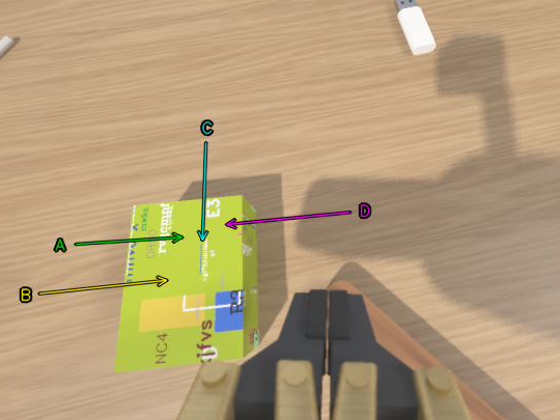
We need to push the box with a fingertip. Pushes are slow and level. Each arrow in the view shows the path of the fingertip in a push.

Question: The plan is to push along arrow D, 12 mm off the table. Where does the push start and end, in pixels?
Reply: From [349, 212] to [226, 224]

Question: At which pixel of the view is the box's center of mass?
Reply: [197, 277]

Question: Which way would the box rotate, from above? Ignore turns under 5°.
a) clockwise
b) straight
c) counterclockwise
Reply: c
